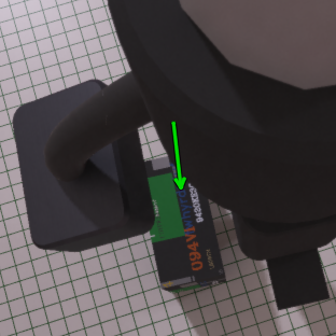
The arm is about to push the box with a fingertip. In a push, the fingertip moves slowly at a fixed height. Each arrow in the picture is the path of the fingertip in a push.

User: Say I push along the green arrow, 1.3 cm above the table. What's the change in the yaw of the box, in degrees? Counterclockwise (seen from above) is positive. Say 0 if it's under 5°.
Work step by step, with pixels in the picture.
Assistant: The push goes from [173, 122] to [180, 187].
In the picture, it goes mostly down.
The center of mass is at [184, 226]. Projected to the push's height, it's at [186, 230].
The push's line passes through the center of mass.
Pushing down, through the center of mass, slides it with almost no turn.
Answer: 0
